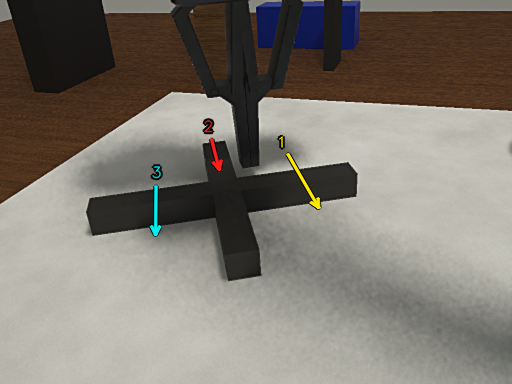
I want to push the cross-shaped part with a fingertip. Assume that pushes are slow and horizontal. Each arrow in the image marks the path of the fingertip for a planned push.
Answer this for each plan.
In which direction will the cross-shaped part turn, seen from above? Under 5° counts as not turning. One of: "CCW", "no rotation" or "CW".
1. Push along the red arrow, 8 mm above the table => no rotation
